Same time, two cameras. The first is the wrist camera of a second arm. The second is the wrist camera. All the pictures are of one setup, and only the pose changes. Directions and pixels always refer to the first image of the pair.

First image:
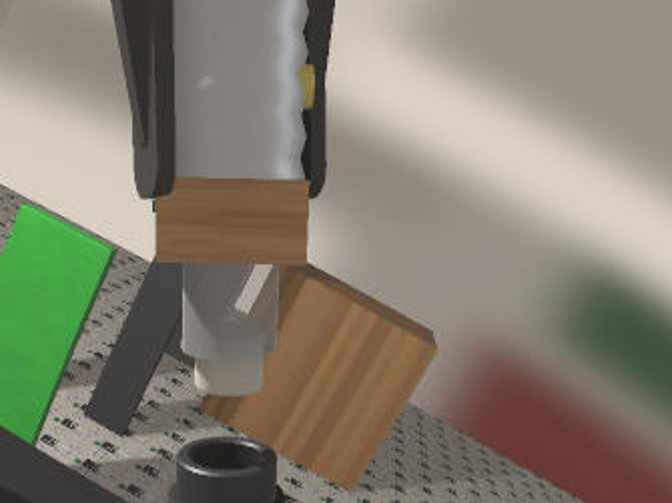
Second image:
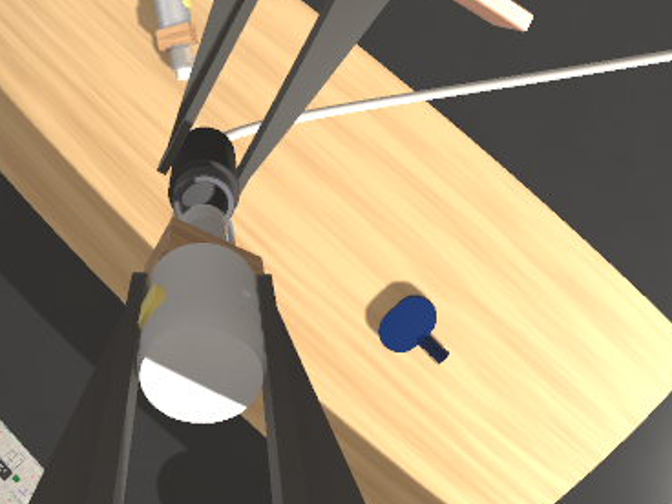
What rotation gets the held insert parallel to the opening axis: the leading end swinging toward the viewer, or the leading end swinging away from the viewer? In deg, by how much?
0°
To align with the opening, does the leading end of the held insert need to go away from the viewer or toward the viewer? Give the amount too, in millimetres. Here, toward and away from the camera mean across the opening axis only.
0.0 mm
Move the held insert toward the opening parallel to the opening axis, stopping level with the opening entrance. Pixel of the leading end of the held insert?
(226, 454)

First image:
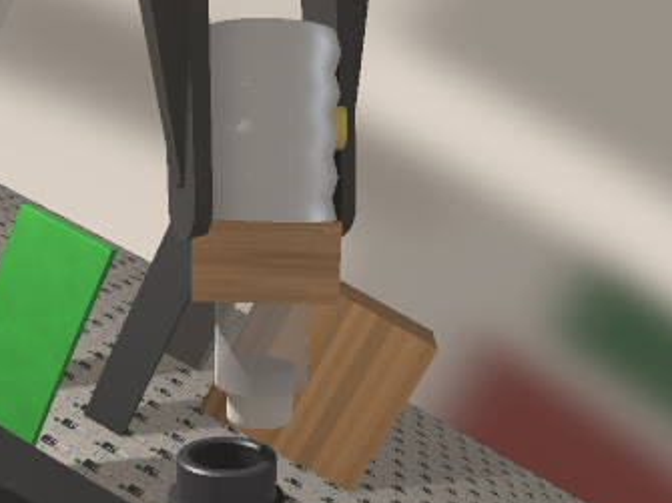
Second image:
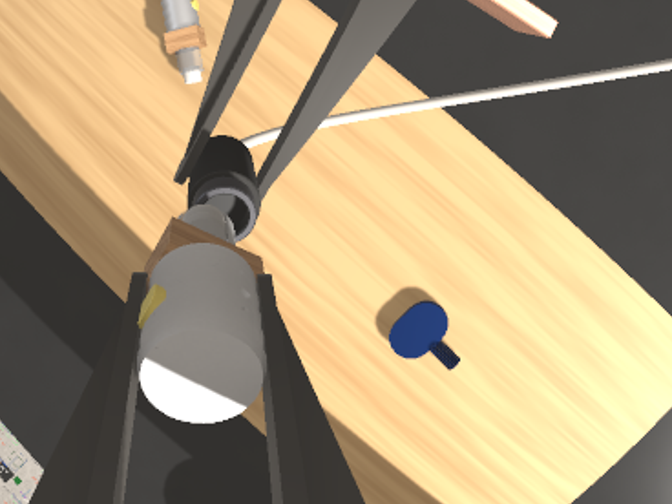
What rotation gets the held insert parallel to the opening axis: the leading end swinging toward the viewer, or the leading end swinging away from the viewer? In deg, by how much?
0°
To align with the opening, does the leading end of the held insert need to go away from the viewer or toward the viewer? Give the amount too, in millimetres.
1.8 mm toward
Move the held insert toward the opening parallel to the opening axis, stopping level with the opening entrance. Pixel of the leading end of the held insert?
(258, 450)
